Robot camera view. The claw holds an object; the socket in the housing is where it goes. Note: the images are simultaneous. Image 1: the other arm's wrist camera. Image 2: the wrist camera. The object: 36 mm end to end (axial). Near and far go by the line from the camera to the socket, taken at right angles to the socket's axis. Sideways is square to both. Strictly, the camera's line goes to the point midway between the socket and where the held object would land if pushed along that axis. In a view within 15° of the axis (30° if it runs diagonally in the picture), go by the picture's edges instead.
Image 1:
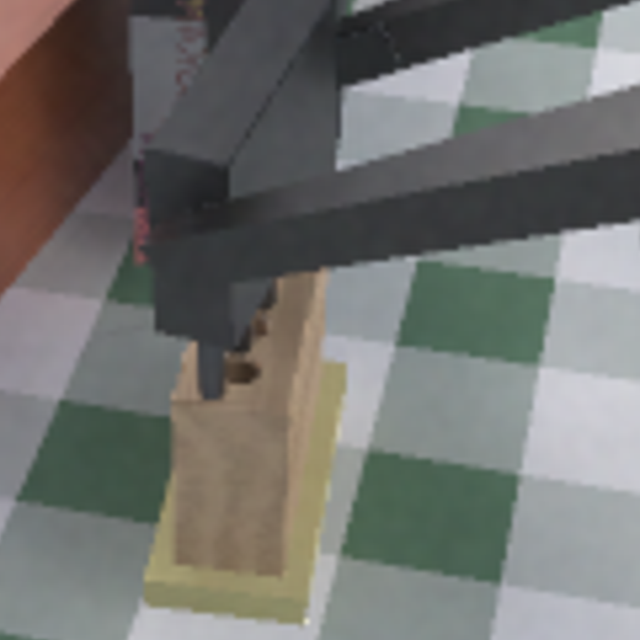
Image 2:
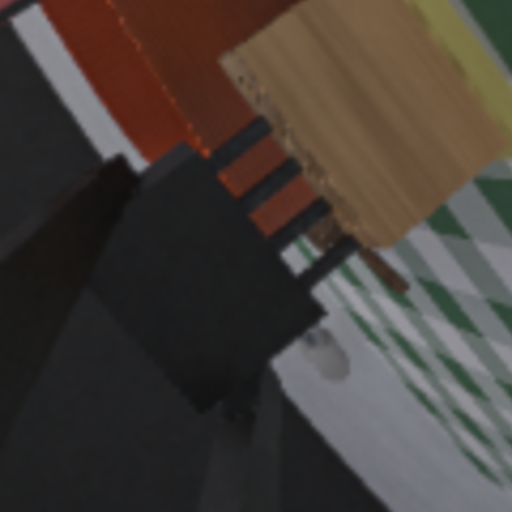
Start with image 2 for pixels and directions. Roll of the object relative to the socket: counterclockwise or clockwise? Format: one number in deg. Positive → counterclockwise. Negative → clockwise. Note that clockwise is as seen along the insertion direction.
-12
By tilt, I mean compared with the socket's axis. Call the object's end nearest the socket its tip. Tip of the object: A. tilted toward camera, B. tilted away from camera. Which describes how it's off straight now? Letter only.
A
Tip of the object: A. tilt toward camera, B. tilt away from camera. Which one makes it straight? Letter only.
B
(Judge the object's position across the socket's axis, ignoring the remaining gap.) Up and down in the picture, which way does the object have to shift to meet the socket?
Up
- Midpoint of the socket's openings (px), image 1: [255, 303]
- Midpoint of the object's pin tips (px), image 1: [250, 323]
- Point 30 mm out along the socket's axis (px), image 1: [259, 85]
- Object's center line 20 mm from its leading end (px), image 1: [247, 185]
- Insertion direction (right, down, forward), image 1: [0.01, 0.76, 0.65]
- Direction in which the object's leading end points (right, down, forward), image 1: [0.04, 0.73, 0.68]
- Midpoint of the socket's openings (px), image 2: [297, 155]
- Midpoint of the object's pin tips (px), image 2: [312, 182]
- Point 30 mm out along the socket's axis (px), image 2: [134, 271]
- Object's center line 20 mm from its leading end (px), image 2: [208, 266]
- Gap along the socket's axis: 0.8 mm
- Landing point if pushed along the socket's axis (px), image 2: [316, 179]
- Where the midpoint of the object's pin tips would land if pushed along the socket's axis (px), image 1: [250, 328]
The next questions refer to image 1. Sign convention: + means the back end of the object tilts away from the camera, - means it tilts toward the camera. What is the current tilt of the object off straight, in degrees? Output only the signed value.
-2
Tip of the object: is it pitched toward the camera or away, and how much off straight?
Away, 2°
